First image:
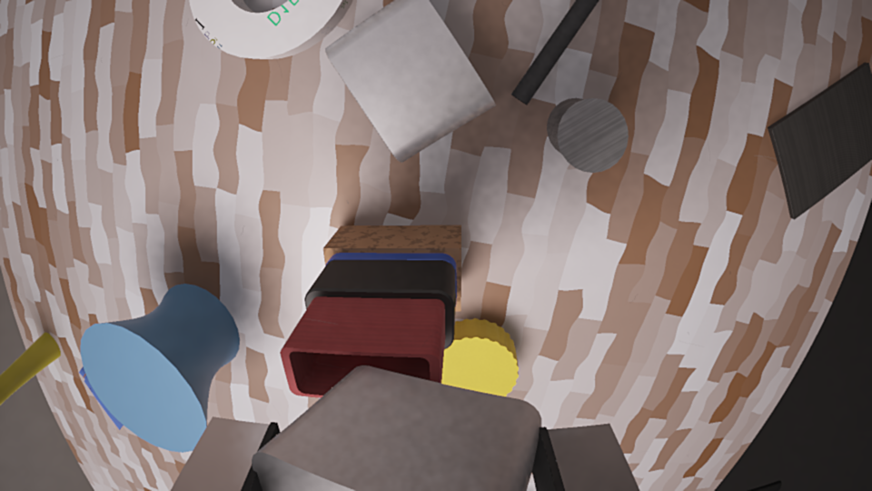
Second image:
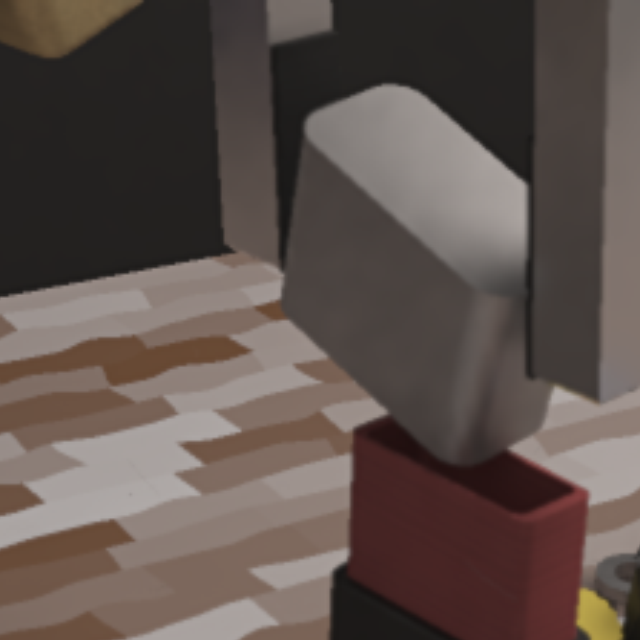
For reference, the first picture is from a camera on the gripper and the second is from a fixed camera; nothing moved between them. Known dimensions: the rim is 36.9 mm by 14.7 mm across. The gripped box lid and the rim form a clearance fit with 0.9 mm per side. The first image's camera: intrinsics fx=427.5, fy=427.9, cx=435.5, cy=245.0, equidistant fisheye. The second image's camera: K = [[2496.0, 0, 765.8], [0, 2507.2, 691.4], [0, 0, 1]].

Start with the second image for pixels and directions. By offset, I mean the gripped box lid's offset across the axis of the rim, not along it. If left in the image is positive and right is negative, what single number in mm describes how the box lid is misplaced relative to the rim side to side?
+9.4 mm

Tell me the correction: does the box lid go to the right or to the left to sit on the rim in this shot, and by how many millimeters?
To the right, 9.4 millimeters

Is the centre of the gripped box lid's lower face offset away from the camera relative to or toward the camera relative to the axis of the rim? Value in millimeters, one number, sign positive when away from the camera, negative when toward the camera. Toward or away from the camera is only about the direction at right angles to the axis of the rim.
16.9

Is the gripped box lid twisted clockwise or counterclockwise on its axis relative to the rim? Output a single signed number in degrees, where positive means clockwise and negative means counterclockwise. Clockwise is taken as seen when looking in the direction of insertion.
1

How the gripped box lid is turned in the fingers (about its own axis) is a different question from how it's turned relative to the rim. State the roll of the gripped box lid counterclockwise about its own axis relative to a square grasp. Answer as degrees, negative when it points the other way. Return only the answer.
-2

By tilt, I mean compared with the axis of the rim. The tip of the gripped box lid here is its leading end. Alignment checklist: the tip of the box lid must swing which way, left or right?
right

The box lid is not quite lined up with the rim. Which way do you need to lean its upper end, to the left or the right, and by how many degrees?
To the left, 6°

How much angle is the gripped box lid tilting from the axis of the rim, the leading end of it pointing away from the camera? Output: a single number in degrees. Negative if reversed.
18

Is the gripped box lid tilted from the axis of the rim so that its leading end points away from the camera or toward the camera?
Away
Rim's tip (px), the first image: (358, 377)
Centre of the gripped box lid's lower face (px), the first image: (438, 423)
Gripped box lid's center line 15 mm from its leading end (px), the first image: (410, 465)
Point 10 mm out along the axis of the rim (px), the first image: (349, 407)
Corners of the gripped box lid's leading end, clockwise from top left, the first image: (348, 360), (546, 402), (530, 479), (354, 433)
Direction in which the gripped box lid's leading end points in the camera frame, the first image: [0.36, -0.21, 0.91]
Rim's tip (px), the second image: (469, 461)
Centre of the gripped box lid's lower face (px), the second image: (412, 360)
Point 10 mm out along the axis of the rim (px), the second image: (474, 400)
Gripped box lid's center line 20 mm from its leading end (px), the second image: (432, 261)
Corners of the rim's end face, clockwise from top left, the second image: (346, 429), (417, 402), (595, 493), (526, 524)
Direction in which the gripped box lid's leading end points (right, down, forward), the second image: [-0.25, 0.62, 0.74]
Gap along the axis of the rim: 7.6 mm
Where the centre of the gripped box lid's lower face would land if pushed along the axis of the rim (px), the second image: (409, 405)
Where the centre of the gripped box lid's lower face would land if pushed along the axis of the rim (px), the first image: (440, 399)
